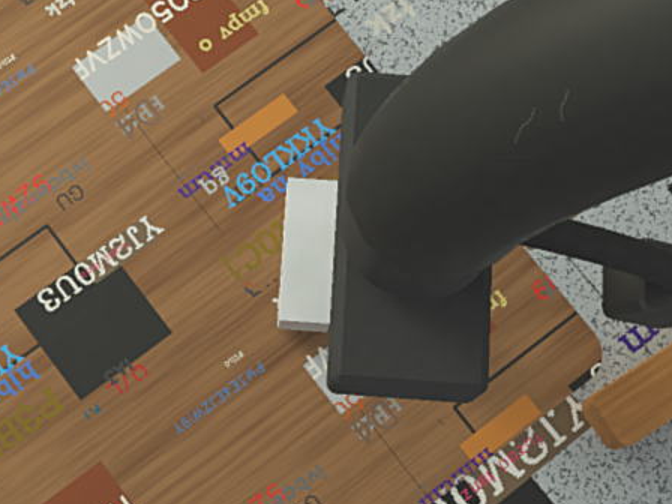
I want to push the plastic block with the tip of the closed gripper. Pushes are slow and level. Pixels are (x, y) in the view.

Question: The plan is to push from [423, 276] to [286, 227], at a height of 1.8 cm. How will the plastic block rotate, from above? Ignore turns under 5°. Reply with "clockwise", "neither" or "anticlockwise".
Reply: anticlockwise

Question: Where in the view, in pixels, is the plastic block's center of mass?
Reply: [307, 255]

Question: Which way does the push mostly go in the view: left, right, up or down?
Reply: left
